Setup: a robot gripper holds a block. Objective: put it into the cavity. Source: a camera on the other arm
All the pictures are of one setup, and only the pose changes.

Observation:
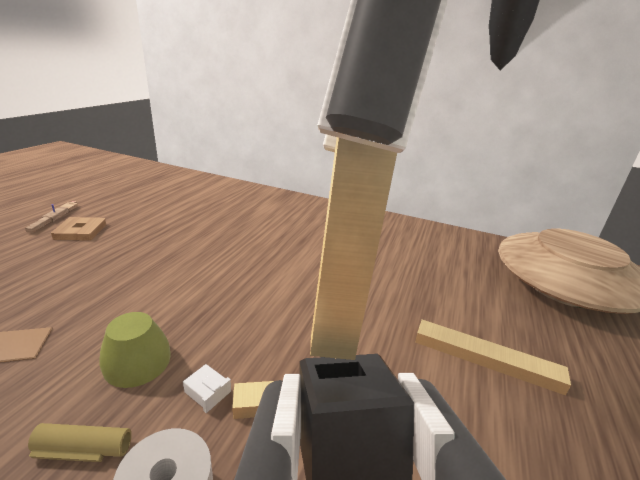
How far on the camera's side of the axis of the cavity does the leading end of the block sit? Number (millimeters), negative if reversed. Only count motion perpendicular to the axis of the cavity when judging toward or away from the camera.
0.7
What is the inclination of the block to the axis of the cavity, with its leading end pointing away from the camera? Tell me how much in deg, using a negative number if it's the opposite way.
18.1
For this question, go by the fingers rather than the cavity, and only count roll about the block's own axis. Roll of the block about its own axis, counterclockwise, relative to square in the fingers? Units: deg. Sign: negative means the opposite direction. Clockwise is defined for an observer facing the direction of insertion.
6.2
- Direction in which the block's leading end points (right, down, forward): [-0.10, 0.89, 0.44]
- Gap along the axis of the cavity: 7.5 mm

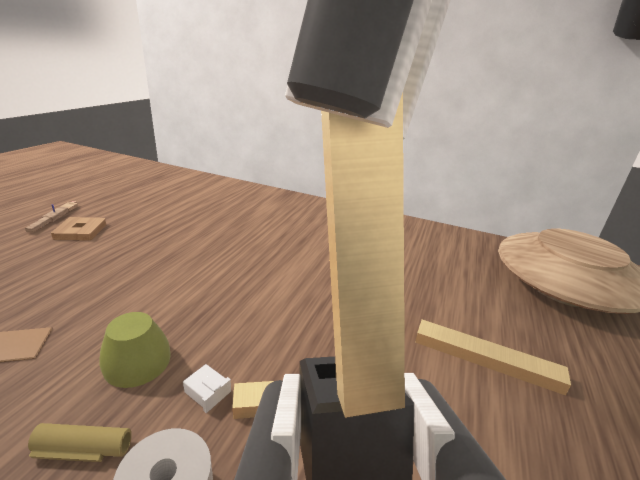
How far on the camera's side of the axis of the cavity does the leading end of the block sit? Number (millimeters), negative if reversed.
30.8
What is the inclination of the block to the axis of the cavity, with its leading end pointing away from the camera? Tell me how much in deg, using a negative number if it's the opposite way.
6.8
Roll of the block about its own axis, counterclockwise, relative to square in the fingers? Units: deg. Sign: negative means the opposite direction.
28.3
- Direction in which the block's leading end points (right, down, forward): [0.07, 0.97, 0.24]
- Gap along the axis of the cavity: 8.9 mm

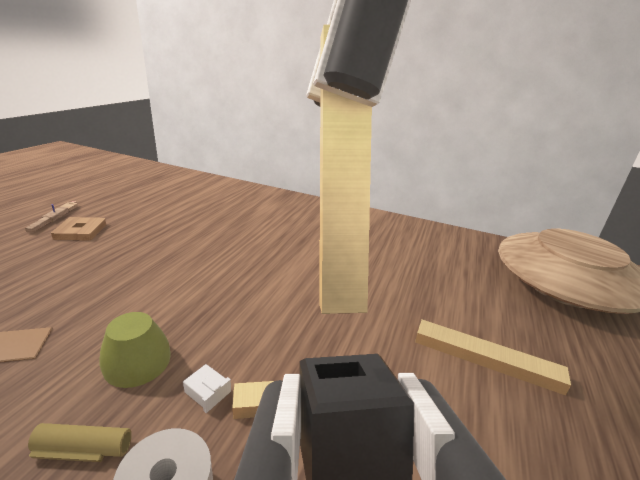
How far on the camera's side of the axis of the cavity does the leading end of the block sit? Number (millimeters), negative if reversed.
0.1
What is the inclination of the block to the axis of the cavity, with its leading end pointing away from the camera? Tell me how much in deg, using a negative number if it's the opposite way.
-0.3
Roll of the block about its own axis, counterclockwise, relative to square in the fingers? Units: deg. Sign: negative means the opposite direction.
-4.4
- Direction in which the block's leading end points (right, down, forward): [0.00, 0.99, 0.13]
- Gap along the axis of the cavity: 20.7 mm

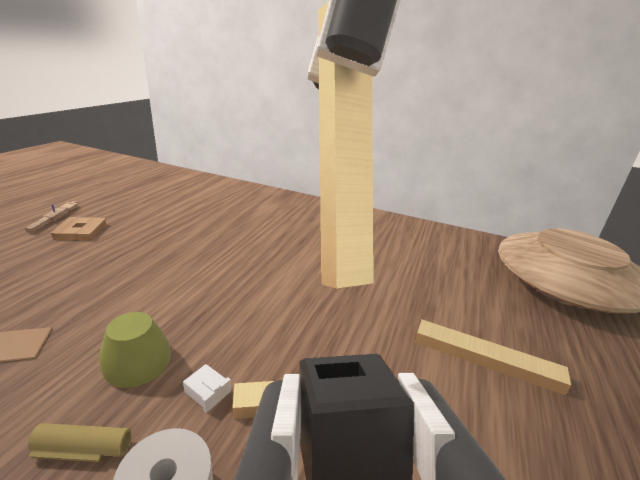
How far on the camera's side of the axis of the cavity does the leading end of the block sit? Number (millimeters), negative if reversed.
1.2
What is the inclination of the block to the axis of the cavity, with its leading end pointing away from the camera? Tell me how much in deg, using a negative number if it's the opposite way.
-4.8
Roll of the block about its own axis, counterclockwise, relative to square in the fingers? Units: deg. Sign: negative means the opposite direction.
23.5
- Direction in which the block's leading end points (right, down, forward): [0.01, 1.00, 0.05]
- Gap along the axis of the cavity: 29.2 mm

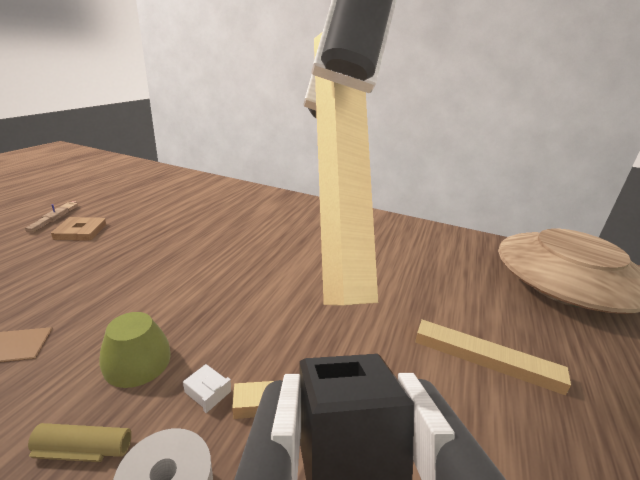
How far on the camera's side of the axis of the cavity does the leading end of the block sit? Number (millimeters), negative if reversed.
10.7
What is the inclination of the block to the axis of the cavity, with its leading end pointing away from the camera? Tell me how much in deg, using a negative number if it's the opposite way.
-16.2
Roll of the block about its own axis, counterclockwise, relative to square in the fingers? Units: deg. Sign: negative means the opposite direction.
32.0
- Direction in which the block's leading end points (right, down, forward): [0.03, 0.99, -0.15]
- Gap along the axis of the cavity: 26.0 mm

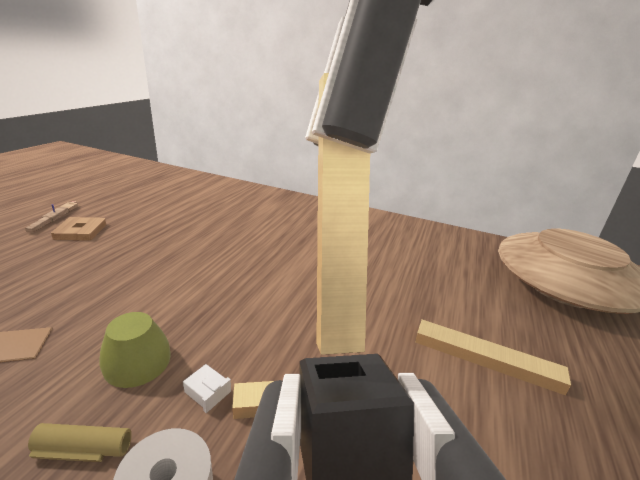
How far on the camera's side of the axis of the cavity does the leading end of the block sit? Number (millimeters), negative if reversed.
0.0
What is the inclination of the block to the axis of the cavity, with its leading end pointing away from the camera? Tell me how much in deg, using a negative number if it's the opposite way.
0.0
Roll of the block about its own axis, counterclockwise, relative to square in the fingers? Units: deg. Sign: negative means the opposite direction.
0.0
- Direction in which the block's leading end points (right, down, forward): [-0.01, 0.99, 0.13]
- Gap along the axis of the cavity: 7.6 mm

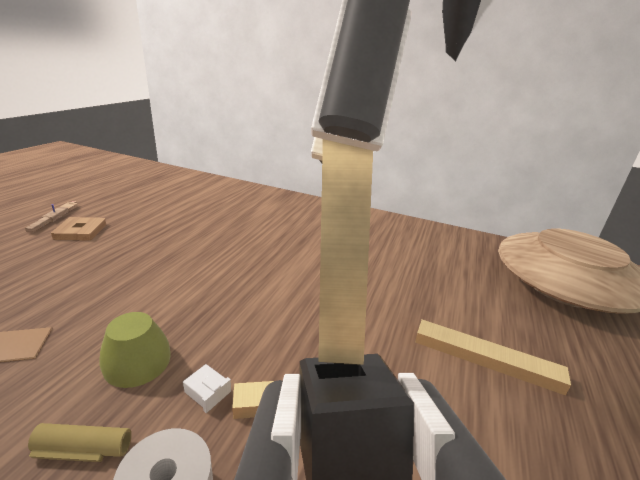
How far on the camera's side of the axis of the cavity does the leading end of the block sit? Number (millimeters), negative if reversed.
0.2
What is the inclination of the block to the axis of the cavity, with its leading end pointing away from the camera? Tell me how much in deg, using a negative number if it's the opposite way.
3.4
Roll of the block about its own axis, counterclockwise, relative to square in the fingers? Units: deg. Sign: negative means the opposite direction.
-5.4
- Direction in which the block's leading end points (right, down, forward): [-0.01, 0.98, 0.19]
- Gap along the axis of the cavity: 4.6 mm
